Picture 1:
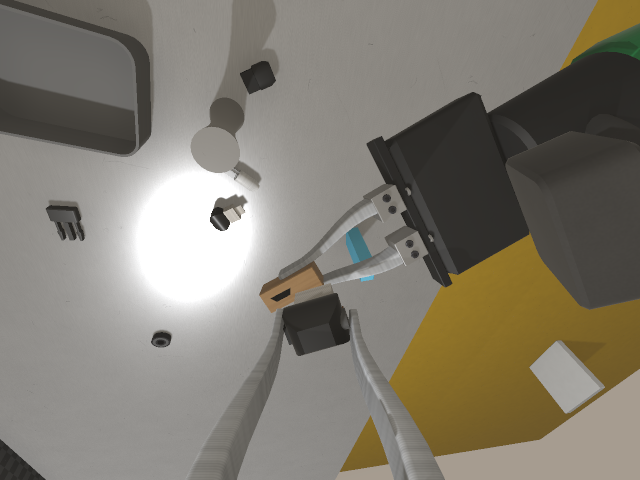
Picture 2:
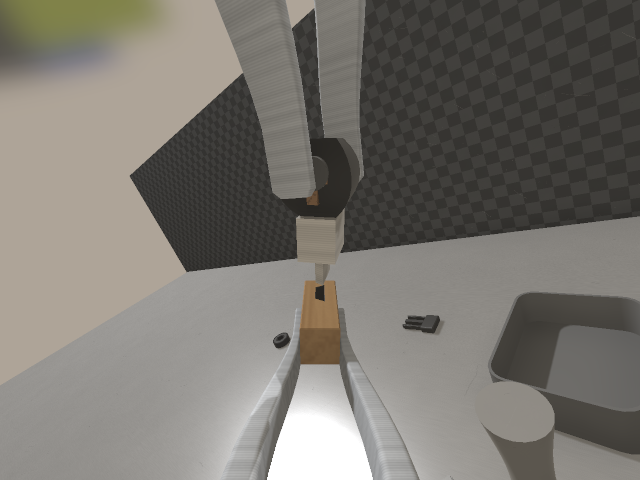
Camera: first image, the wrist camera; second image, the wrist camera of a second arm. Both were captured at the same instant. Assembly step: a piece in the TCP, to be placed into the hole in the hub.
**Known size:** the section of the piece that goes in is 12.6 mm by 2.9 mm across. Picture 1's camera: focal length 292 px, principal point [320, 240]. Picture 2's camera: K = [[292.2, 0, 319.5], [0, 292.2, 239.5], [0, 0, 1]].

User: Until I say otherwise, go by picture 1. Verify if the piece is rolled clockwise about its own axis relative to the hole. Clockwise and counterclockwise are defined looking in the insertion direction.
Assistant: Yes
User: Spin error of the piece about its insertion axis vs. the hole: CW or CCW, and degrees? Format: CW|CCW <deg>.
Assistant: CW 12
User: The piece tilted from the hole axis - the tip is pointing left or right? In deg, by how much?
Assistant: 0 degrees
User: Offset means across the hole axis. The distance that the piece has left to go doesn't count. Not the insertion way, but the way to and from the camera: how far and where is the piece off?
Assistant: 16.2 mm too close to the camera
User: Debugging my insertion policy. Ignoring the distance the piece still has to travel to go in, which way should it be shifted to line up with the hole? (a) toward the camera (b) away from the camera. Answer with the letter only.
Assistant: b
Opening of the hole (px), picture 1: [281, 295]
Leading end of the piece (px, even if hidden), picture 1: [316, 290]
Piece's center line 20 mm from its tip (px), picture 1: [316, 308]
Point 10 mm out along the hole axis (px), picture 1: [279, 303]
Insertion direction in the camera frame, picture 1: [-0.01, -0.27, 0.96]
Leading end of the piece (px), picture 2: [322, 277]
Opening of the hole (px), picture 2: [319, 292]
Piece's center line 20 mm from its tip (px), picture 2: [322, 220]
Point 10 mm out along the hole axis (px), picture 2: [319, 272]
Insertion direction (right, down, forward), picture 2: [0.00, 0.95, 0.32]
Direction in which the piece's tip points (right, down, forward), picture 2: [0.01, 0.95, 0.33]
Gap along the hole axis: 0.0200 m
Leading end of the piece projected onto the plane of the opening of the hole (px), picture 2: [322, 327]
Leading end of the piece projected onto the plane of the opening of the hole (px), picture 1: [316, 275]
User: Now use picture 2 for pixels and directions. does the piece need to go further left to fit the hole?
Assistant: yes
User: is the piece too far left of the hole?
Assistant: no
